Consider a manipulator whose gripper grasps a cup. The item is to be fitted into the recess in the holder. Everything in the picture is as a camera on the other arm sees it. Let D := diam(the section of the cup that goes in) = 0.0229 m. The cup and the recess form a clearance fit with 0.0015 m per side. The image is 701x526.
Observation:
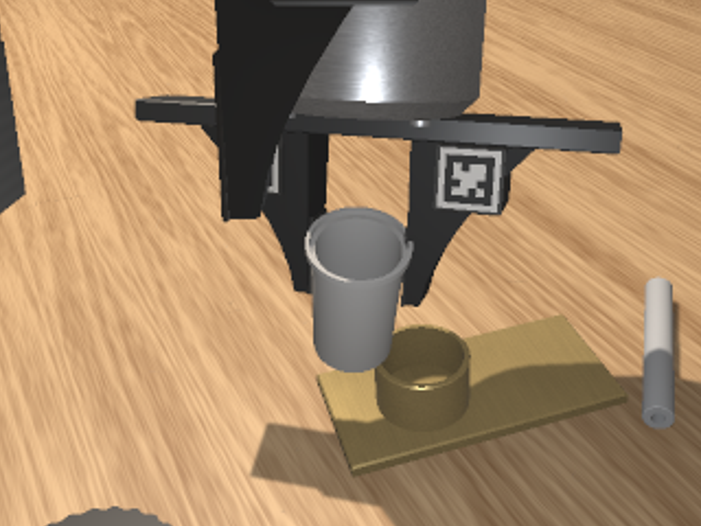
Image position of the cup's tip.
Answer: [352, 340]
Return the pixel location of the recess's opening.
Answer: [421, 354]
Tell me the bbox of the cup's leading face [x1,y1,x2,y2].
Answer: [313, 311, 391, 372]
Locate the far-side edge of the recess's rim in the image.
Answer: [418, 327]
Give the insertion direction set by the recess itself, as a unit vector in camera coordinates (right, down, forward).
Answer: [0.07, 0.82, 0.57]
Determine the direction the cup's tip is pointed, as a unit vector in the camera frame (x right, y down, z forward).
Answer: [-0.04, 0.69, 0.72]
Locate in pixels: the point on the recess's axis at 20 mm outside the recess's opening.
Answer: [420, 303]
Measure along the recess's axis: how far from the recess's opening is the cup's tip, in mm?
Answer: 12.1 mm
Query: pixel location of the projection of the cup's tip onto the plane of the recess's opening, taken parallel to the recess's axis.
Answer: [355, 371]
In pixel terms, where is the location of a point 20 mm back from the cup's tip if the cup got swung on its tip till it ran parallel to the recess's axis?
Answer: [347, 286]
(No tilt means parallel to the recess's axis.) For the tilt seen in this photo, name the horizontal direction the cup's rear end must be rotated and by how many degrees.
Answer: Left, 6°
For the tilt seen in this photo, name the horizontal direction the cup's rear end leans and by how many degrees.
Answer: Right, 6°
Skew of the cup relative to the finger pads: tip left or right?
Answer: left
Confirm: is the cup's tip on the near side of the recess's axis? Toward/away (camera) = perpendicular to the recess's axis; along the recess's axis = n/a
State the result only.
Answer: yes
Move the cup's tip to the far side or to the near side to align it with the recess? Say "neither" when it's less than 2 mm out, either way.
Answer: far side
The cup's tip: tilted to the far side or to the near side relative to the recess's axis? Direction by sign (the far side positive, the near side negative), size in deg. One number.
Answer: 11
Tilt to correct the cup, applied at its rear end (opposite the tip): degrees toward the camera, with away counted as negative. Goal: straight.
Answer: -11°
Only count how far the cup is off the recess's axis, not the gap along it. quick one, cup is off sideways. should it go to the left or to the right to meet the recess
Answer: to the right
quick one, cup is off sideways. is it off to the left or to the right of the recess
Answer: to the left
